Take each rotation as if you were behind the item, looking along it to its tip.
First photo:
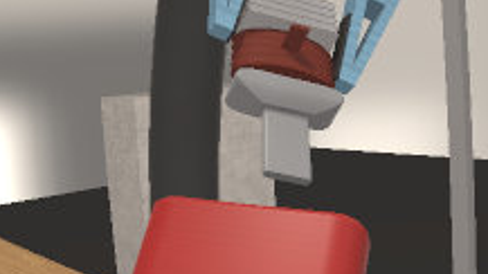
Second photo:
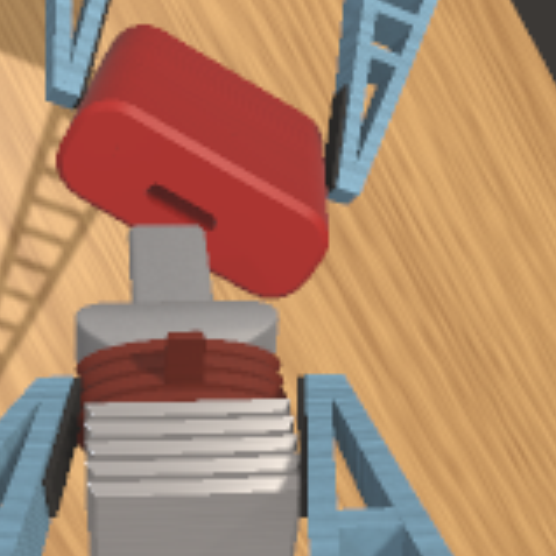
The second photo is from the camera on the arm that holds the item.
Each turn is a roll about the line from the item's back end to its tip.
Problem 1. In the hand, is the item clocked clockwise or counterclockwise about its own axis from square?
Clockwise

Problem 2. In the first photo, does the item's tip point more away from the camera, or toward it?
Toward
